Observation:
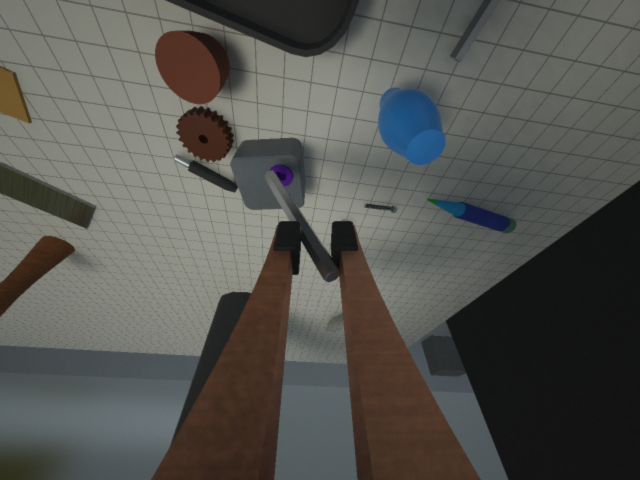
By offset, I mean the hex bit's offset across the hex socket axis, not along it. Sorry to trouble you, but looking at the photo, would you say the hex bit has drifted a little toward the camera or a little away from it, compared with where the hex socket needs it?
toward
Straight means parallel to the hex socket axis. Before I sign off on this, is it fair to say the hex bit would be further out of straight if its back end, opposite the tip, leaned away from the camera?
No
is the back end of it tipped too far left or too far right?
right
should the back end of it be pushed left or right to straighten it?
left
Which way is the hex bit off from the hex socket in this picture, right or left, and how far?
Left, 6.2 mm
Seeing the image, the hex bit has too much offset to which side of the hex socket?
The left
